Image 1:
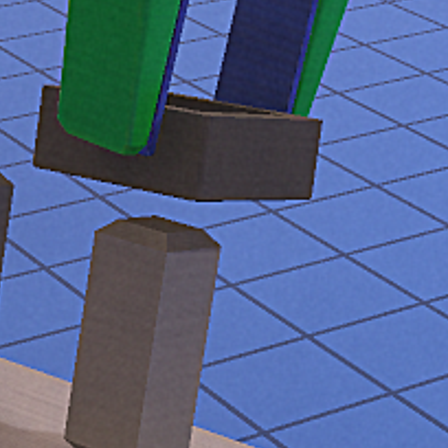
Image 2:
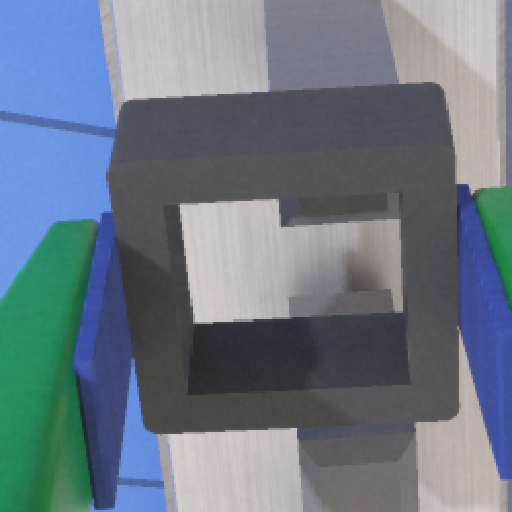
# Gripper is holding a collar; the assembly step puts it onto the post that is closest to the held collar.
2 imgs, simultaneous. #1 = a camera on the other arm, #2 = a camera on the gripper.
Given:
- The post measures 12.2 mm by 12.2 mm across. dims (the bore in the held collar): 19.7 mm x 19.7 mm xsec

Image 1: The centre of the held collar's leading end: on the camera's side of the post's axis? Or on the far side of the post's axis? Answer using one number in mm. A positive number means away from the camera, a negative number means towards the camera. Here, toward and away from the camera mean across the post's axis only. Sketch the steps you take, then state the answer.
Image 1: leading end at (173, 183), post at (160, 224)
Image 2: leading end at (291, 228), post at (342, 175)
Let g be the gap along the axis, d the offset away from image 1's camera, and s the offset to the right in image 1
s ≈ 0.9 mm
In image 1 it looks 5.7 mm out along the axis: 0.98 g + 0.19 d = 5.7
In image 2 it looks -5.2 mm across the axis (right is positive): -0.85 d - 0.53 s = -5.2
Solving: g = 4.7 mm, d = 5.6 mm
Answer: +5.6
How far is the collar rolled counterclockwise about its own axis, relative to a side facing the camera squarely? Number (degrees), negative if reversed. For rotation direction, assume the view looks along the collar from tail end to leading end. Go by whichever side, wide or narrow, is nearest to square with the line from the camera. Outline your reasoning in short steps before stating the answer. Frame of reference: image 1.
Across its leading end, its midline runs from (93, 166) to (258, 201)
Square to the camera, that would run from (70, 169) to (276, 197)
So it's rolled about 36° clockwise
Answer: -36
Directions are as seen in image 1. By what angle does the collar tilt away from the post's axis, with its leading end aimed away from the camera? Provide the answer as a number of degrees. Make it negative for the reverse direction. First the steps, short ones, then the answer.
Leading end at (173, 183)
10 mm back along its center line: (183, 110)
If it were straight, that would be at (184, 111)
The difference has a component of 0.7 px away from the camera
At about 0.99 px/mm, that's 0.7 / 0.99 = 0.7 mm
Its tail end leans asin(0.7 / 10) = 4° that way, so its leading end points towards the camera
Answer: -4
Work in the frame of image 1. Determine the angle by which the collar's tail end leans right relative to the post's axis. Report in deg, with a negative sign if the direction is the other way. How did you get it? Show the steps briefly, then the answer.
Leading end at (173, 183)
10 mm back along its center line: (183, 110)
If it were straight, that would be at (184, 111)
The difference has a component of 1.3 px left
At about 7.37 px/mm, that's 1.3 / 7.37 = 0.2 mm
Its tail end leans asin(0.2 / 10) = 1° that way, so its leading end points right
Answer: -1
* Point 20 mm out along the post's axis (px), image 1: (183, 77)
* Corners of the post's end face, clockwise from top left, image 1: (118, 218), (155, 215), (203, 229), (166, 233)
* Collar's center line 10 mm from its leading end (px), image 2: (290, 290)
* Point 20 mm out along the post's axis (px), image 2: (357, 285)
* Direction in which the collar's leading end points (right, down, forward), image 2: [0.02, -0.55, 0.84]
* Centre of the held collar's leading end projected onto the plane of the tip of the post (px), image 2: (289, 204)
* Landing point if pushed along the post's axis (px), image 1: (168, 217)
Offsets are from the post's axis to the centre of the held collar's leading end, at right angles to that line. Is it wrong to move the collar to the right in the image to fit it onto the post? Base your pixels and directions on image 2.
No
